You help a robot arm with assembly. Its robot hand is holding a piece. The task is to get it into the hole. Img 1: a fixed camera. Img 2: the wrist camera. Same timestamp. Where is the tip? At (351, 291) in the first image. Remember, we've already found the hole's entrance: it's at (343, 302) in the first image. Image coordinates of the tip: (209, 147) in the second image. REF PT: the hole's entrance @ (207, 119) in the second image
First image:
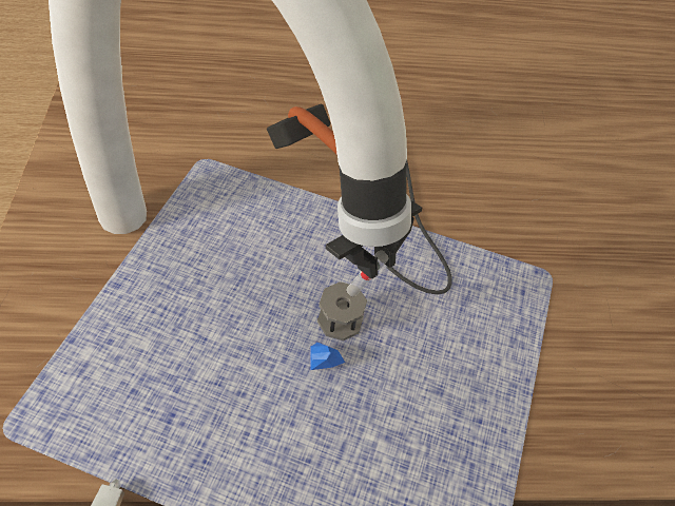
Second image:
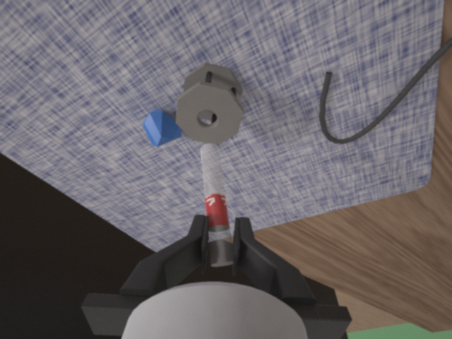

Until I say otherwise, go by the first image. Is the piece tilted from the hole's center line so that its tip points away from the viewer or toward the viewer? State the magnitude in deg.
Away, 3 degrees
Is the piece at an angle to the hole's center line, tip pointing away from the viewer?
Yes
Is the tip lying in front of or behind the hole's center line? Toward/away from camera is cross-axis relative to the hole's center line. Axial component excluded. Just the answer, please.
In front
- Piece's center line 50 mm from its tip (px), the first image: (370, 270)
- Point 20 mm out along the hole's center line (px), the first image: (345, 293)
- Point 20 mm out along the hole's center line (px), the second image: (205, 134)
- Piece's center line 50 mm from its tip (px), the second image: (217, 213)
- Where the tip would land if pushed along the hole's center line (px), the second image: (212, 126)
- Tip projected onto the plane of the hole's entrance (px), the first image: (349, 305)
